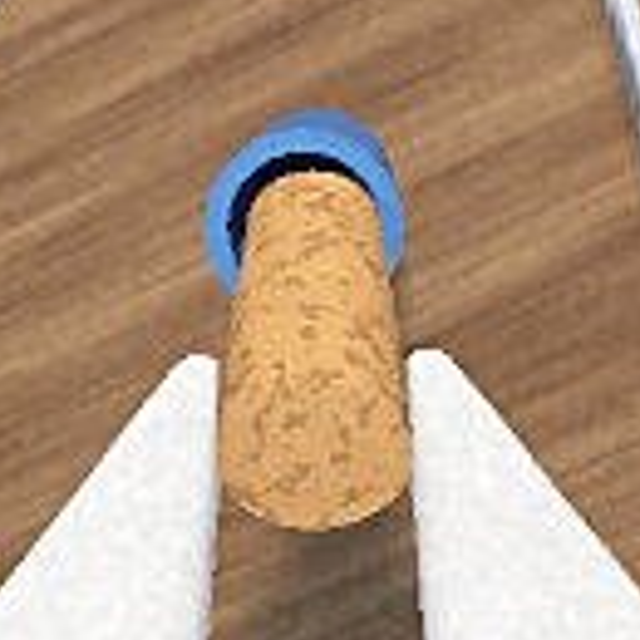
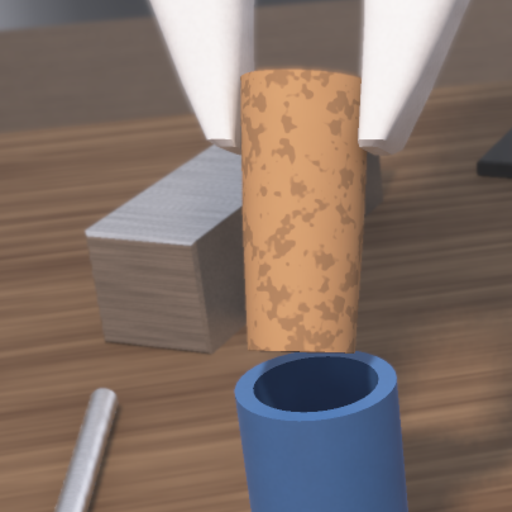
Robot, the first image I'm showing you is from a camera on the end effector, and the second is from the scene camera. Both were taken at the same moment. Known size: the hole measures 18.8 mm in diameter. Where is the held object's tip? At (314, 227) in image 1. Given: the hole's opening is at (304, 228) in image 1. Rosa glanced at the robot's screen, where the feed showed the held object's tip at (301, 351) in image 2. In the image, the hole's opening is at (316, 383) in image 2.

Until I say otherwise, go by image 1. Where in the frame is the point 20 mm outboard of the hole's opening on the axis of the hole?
(297, 251)
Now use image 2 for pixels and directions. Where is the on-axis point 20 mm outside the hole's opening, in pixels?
(302, 260)
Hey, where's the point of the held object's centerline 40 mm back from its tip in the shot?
(305, 81)
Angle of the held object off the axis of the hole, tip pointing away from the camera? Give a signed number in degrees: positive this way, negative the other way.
-25.4
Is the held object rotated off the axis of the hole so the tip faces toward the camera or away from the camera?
toward
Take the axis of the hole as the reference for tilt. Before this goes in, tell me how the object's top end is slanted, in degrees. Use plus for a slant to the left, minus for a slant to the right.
-7.3°
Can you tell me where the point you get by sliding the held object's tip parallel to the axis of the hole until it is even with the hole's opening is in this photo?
(305, 385)
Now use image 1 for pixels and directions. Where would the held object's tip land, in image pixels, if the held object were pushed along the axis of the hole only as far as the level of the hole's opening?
(315, 222)
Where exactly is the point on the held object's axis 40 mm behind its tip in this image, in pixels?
(314, 457)
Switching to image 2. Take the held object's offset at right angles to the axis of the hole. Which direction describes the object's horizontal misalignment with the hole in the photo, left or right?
Left
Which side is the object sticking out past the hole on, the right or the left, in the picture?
left
